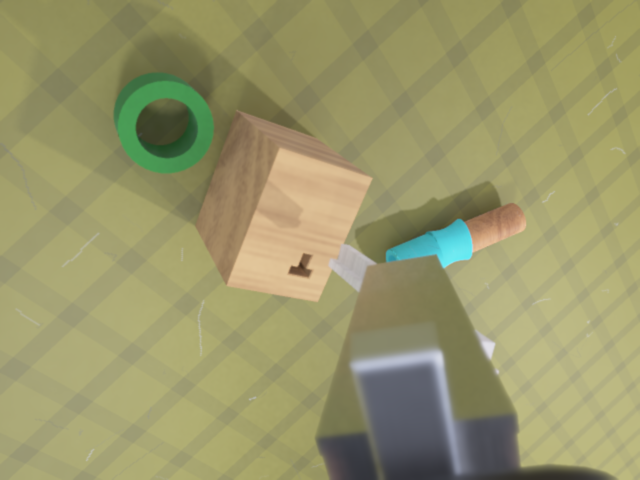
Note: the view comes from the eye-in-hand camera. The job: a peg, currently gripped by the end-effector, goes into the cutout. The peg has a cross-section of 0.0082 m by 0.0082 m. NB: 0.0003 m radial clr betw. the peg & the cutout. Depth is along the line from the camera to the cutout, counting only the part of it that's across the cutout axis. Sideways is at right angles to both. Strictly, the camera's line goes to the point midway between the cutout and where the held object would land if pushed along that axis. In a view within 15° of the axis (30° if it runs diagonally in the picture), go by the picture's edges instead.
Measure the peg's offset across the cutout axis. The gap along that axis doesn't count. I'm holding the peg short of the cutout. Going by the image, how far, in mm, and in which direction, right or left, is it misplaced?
12.2 mm, right

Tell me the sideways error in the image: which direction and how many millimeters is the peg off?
Right, 12.2 mm

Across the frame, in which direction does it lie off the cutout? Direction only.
right

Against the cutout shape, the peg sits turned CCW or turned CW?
CCW

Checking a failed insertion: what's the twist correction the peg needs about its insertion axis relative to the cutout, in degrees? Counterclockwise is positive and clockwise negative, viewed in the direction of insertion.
-6°

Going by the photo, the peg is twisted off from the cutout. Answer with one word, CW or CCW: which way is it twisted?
CCW

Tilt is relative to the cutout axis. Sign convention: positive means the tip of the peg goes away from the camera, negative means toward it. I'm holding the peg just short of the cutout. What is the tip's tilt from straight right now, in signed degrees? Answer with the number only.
15
